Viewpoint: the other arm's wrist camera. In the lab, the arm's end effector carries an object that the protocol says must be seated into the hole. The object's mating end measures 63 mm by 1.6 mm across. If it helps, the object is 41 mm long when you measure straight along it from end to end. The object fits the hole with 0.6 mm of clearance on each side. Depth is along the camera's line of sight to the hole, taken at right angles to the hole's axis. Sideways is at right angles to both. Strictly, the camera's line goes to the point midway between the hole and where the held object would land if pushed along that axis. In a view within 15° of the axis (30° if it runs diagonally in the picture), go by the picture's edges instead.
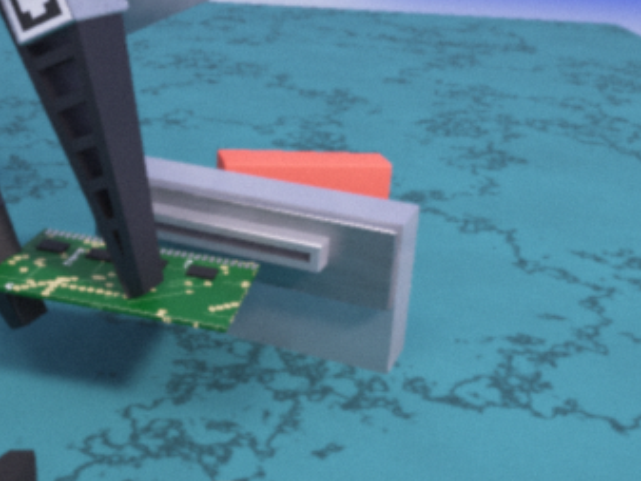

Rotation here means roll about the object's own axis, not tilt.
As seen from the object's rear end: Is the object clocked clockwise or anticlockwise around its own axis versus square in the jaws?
clockwise

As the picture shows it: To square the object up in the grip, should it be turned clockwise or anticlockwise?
anticlockwise
